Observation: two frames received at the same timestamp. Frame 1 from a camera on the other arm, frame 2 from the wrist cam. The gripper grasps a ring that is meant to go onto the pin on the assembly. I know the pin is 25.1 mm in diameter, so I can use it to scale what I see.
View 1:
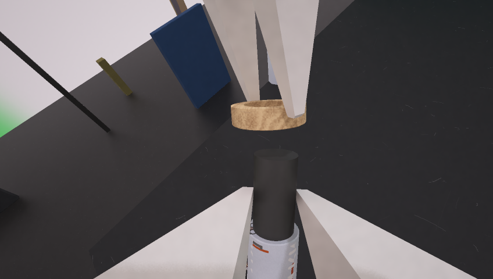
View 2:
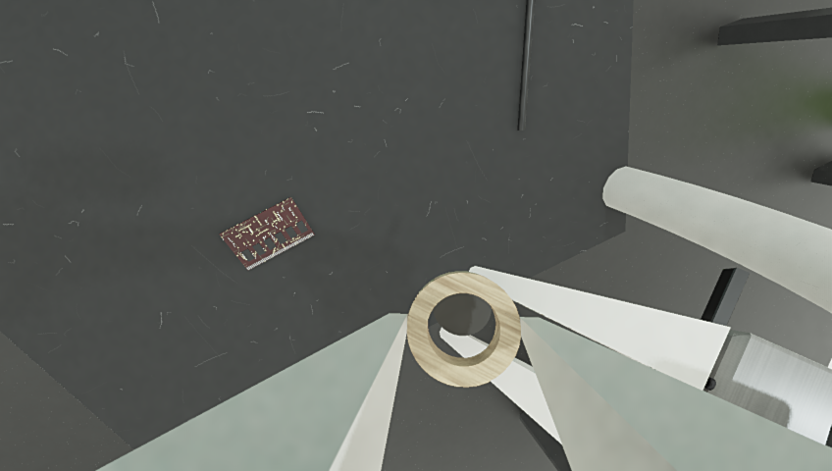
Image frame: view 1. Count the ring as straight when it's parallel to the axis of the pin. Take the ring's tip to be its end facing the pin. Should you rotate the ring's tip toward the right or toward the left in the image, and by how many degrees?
Toward the left, 3°
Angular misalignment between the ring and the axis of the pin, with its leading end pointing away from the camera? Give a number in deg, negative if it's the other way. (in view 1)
4
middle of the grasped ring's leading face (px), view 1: [268, 122]
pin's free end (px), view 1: [275, 154]
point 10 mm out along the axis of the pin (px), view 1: [276, 136]
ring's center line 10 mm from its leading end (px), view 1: [267, 103]
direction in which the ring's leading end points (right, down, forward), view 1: [0.06, 0.96, 0.28]
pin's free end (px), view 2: [461, 306]
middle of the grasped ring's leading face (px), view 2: [461, 323]
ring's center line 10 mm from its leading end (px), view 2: [463, 329]
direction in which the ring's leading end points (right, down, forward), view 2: [0.07, 0.03, 1.00]
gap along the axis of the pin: 19 mm
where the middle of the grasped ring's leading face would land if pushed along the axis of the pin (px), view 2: [460, 318]
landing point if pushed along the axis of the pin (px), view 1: [267, 154]
